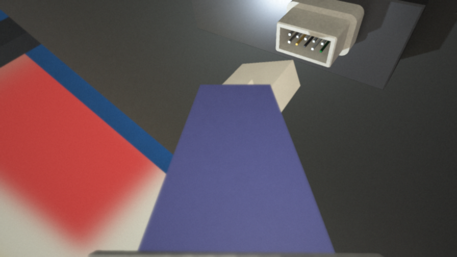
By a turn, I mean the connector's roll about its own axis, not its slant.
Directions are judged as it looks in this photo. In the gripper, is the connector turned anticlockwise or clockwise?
anticlockwise
